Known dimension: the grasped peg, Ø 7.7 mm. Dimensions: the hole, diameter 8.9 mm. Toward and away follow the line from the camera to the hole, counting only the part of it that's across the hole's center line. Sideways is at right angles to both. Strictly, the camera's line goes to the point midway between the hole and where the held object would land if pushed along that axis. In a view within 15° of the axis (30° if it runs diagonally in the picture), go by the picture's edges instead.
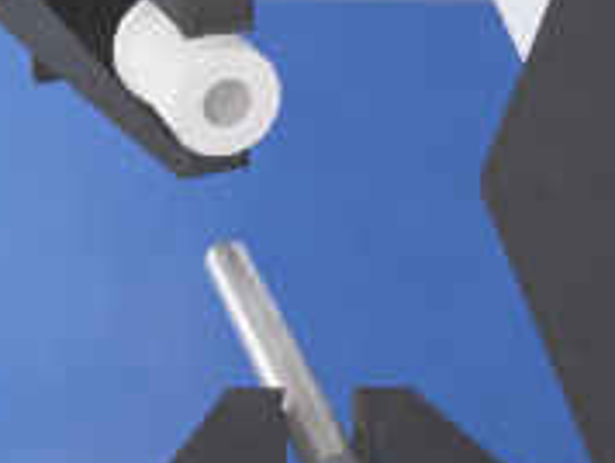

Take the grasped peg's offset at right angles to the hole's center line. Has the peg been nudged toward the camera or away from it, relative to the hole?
Away from it
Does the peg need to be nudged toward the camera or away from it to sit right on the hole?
Toward it
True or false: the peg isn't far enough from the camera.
False
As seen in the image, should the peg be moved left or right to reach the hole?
Right
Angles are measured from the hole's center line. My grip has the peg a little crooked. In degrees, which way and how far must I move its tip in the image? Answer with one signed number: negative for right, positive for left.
5.5°
